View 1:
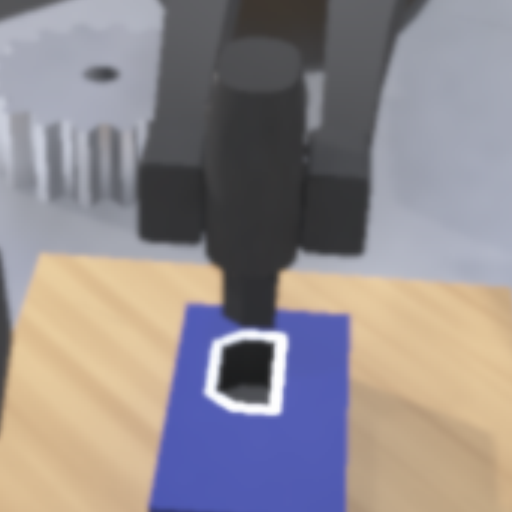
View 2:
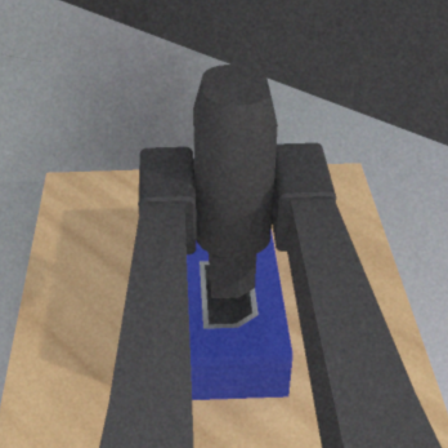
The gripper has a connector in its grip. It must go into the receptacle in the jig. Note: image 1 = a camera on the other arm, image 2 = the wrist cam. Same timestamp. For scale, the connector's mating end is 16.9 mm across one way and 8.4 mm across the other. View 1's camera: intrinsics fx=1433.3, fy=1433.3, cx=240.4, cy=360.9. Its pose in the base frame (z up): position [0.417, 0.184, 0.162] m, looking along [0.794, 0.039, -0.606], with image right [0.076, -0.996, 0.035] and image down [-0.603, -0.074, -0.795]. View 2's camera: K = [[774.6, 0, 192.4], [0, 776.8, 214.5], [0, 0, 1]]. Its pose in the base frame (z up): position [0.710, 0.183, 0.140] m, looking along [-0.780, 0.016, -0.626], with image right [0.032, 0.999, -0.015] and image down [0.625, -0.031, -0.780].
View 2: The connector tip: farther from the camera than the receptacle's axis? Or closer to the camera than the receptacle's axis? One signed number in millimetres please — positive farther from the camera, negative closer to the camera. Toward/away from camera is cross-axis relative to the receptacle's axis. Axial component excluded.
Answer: -4.8

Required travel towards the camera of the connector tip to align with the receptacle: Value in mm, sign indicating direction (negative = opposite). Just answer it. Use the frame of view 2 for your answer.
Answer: -4.8

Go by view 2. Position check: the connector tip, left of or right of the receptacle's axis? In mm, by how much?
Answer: right, 0.4 mm

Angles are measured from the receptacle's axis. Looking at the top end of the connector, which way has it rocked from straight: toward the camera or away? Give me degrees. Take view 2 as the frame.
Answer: Away from the camera, 3°

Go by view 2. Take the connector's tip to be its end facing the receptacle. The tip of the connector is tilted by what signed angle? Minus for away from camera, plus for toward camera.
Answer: +3°
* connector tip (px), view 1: (251, 294)
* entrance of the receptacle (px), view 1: (246, 370)
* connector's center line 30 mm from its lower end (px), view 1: (257, 125)
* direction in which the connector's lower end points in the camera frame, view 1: [-0.02, 0.76, 0.65]
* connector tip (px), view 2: (230, 269)
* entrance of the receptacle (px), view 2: (228, 292)
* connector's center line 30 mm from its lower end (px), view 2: (234, 134)
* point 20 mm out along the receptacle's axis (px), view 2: (229, 218)
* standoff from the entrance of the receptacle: 11.0 mm
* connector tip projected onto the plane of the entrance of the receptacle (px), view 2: (229, 309)
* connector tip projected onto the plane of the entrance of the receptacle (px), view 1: (248, 352)
